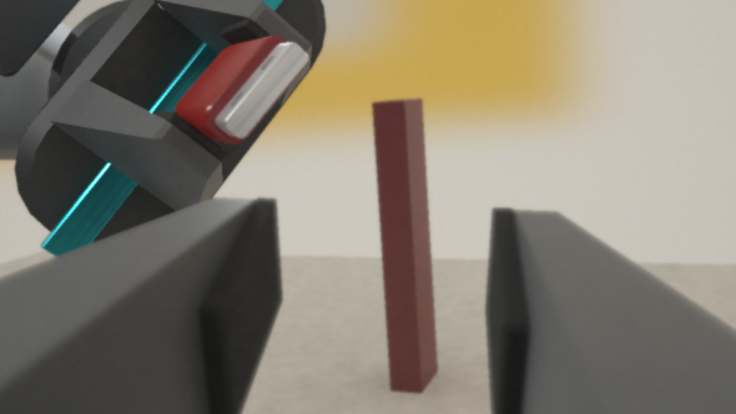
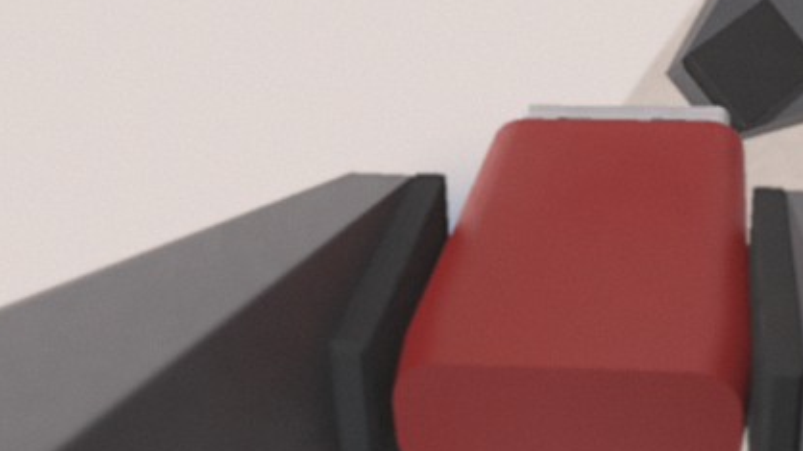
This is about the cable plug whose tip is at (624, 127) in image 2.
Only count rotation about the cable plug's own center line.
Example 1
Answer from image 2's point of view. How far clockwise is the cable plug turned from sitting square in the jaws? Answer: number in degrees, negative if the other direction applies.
-2
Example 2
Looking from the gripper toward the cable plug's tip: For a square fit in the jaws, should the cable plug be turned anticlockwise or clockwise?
Clockwise
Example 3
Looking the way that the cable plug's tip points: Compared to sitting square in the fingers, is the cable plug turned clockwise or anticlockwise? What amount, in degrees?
Anticlockwise, 2°
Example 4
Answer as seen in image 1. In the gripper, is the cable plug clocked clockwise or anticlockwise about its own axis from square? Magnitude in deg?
Clockwise, 2°
